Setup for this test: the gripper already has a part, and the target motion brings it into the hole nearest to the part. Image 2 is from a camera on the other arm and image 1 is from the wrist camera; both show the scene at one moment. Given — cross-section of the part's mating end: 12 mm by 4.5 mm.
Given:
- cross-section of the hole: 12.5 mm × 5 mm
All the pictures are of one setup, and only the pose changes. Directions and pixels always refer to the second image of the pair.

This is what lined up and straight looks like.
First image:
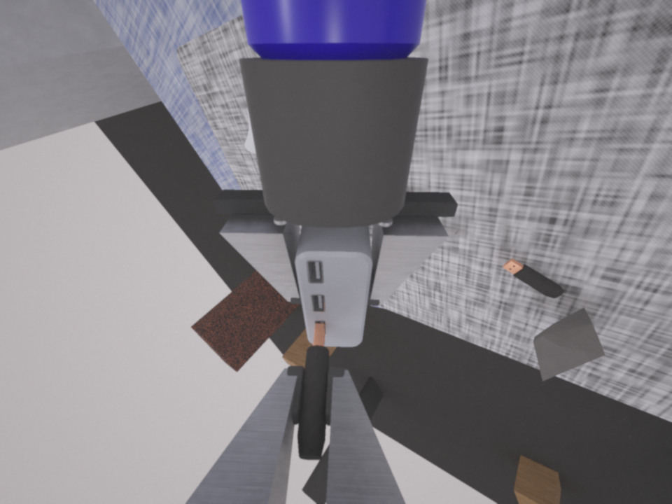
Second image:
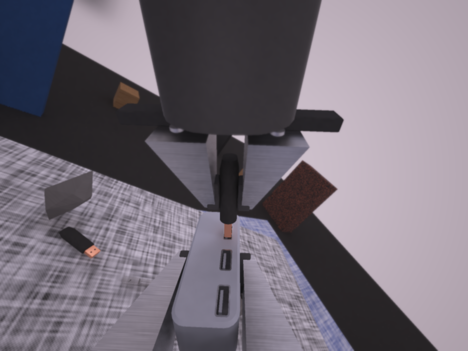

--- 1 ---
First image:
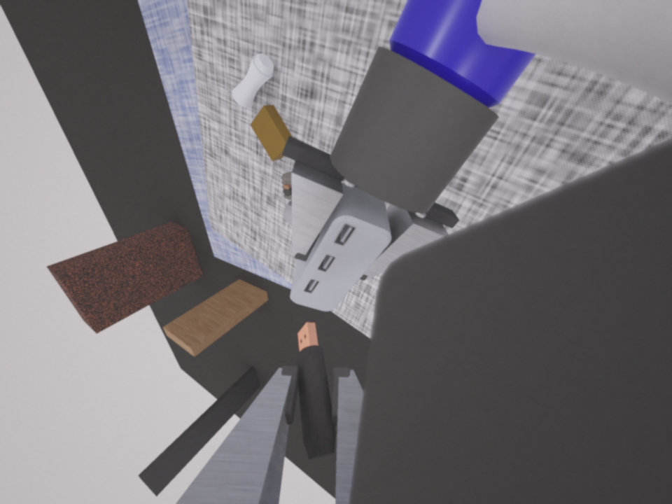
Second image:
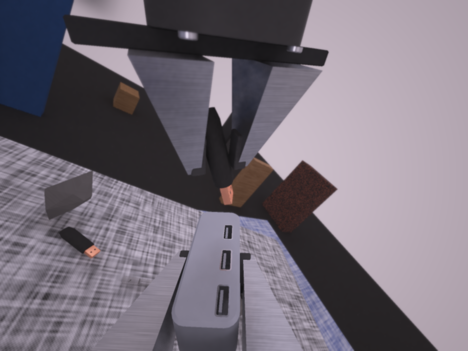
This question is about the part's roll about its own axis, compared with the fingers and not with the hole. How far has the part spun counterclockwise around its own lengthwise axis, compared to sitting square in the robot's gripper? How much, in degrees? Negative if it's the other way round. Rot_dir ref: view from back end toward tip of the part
-27
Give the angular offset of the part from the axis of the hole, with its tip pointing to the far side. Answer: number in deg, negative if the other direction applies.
0
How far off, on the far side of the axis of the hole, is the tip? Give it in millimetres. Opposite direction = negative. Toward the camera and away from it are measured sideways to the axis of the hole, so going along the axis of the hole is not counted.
0
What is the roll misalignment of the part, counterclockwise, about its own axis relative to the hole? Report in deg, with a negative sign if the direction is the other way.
-2
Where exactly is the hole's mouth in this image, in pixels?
[228, 231]
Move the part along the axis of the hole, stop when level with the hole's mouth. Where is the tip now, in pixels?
[228, 231]
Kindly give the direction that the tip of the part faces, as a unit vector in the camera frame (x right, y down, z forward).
[0.20, 0.88, 0.44]
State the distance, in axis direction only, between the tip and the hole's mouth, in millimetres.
26

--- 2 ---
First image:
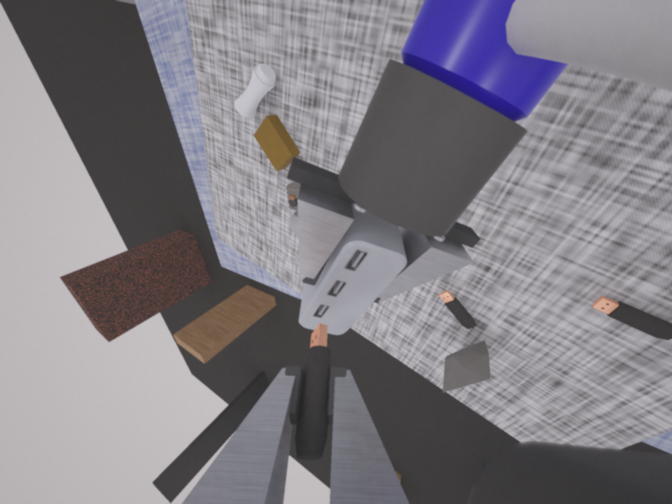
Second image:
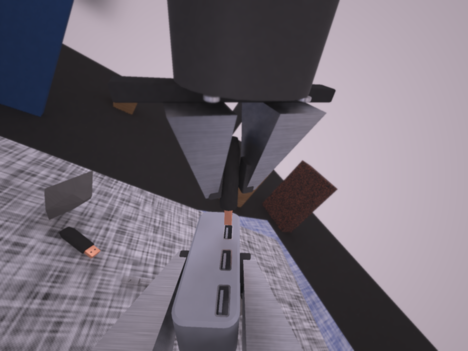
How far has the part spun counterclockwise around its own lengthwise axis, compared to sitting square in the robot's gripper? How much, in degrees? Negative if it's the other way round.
-23
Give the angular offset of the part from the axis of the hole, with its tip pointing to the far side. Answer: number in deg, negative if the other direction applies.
1
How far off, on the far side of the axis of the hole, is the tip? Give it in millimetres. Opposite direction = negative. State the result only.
0
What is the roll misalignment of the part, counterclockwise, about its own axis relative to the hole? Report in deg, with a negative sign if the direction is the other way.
0
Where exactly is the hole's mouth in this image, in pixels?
[228, 231]
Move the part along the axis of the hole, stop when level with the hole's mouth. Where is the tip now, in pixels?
[228, 231]
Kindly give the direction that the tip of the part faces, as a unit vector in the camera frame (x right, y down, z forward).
[-0.03, 0.89, 0.45]
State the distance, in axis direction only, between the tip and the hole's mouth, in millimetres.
11
